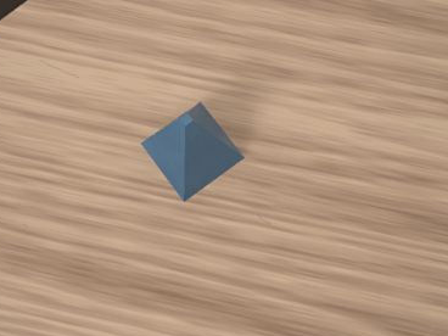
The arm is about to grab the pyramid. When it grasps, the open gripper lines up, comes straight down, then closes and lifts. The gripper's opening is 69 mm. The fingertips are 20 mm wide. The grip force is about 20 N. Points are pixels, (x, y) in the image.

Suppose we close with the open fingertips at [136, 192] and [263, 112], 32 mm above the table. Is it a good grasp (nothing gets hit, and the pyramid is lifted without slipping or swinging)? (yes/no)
yes
